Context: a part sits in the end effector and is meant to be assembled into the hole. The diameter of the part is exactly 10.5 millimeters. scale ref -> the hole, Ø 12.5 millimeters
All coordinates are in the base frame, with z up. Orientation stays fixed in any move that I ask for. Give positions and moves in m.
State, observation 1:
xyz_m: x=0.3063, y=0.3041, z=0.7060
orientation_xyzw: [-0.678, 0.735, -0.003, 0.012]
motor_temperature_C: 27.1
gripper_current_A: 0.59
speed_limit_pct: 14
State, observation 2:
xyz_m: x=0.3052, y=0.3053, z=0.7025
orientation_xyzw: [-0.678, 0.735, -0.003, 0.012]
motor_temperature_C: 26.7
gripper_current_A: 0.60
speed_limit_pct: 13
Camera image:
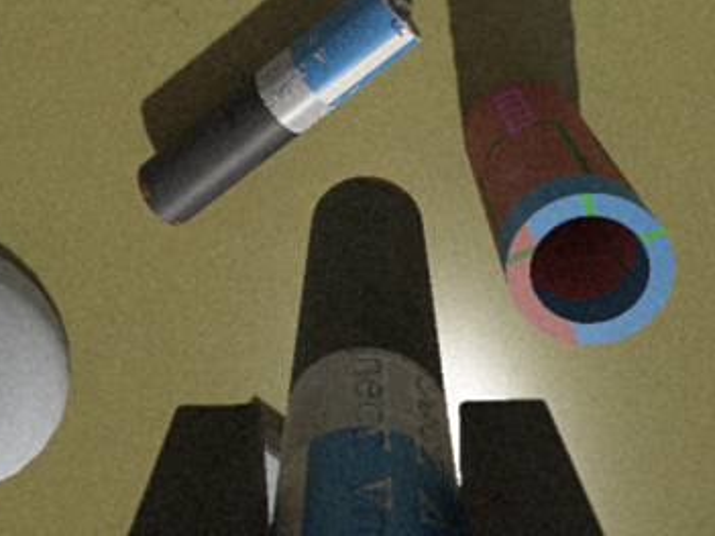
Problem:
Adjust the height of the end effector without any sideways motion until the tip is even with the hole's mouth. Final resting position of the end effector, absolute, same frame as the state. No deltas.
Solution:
x=0.3052, y=0.3053, z=0.6945
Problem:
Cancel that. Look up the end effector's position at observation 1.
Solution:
x=0.3063, y=0.3041, z=0.7060
